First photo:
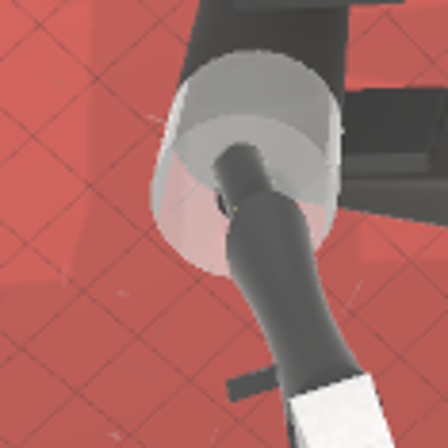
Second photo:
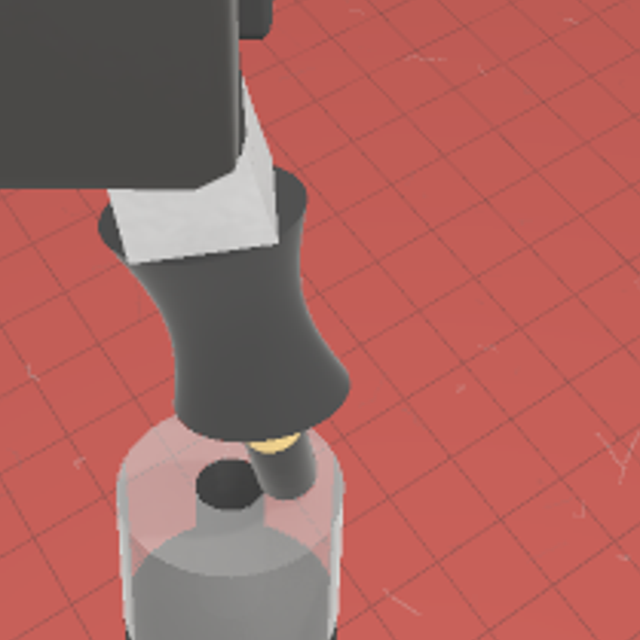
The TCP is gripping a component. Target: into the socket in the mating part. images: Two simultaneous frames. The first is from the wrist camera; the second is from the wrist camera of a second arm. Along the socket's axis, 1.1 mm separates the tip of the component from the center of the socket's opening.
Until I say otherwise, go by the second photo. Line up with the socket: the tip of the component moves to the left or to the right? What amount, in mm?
left, 4.0 mm

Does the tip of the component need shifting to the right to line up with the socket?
no

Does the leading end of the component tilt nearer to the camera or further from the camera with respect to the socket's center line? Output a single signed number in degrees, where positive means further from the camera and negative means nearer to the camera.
17

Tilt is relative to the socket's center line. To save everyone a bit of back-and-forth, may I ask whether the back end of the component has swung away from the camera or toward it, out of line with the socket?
Toward
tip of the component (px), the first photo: (237, 163)
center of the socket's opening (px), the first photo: (244, 198)
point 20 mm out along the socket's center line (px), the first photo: (221, 339)
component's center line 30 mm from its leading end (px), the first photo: (334, 421)
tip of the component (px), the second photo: (287, 473)
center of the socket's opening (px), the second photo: (230, 484)
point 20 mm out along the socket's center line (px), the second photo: (228, 256)
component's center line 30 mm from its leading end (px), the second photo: (204, 216)
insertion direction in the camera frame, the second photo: [-0.01, 0.86, 0.51]
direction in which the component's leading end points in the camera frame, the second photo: [0.16, 0.67, 0.73]
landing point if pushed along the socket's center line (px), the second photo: (287, 484)
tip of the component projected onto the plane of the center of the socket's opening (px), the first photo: (238, 156)

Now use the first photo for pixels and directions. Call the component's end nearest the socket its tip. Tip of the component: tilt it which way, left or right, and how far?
19° to the right

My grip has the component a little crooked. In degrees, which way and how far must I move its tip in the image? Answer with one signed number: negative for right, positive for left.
-19°

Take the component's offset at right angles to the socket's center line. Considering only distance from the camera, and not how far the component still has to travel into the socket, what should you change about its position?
Move it farther from the camera

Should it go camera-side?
No.
